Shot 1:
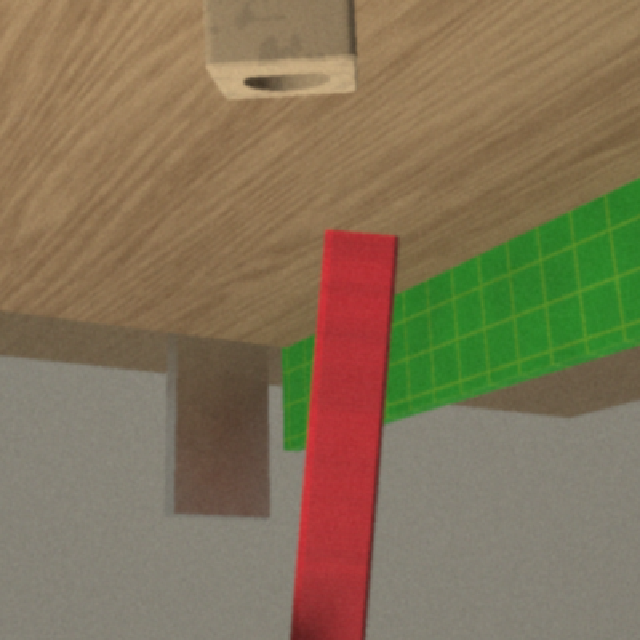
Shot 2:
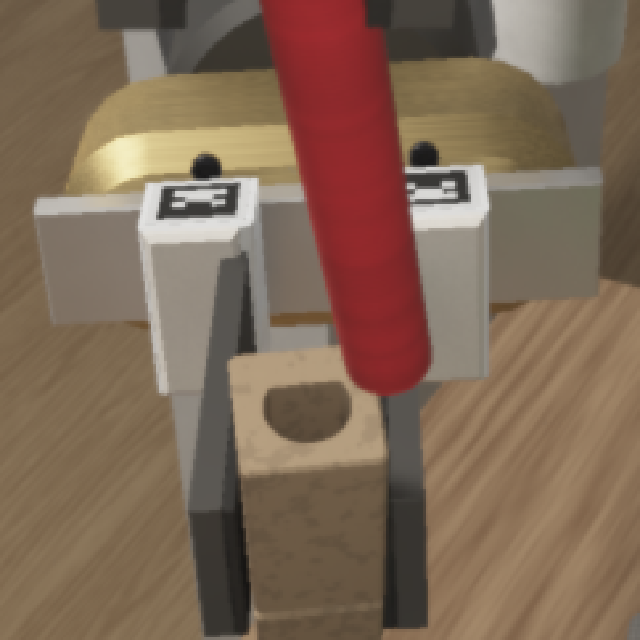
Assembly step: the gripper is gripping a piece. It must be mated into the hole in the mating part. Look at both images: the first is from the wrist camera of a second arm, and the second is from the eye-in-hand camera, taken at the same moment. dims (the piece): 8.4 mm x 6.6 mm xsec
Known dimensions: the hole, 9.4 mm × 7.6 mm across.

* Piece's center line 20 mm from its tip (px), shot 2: (362, 222)
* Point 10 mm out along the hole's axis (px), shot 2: (305, 346)
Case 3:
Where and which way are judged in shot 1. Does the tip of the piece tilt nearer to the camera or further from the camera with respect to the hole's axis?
Nearer
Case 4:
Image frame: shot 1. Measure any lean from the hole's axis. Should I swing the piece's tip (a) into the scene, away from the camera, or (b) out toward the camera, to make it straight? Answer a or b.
a
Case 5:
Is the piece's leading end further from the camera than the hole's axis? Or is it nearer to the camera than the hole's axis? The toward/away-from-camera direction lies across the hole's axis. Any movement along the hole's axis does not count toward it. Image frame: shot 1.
Further
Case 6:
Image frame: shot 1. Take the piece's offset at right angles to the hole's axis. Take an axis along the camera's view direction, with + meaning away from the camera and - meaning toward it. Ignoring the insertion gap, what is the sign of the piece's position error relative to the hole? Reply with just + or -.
+
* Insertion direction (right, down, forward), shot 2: [0.03, 0.47, 0.88]
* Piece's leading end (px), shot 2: (388, 357)
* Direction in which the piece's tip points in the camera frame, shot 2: [0.16, 0.42, 0.89]
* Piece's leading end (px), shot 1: (362, 233)
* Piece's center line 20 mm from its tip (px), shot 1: (347, 411)
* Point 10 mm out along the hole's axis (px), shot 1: (290, 172)
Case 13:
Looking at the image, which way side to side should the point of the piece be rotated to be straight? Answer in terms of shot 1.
Left
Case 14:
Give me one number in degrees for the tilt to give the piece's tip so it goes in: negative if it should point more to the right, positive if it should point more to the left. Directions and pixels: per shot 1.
+8°
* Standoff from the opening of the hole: 16.3 mm
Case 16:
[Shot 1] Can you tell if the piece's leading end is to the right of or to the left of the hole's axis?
Right
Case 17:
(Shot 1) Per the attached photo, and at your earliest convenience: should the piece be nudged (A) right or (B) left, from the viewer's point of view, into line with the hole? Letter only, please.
B
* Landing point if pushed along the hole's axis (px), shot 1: (355, 91)
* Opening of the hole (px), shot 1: (286, 81)
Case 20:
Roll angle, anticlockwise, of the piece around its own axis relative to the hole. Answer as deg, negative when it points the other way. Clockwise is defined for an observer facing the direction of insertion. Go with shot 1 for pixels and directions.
-5
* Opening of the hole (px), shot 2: (307, 406)
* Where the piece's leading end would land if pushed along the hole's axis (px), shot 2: (385, 455)
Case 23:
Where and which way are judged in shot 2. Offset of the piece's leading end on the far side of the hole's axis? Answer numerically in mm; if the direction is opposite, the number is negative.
-6.2
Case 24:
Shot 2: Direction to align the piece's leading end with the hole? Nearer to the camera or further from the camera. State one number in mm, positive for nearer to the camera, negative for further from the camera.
-6.2
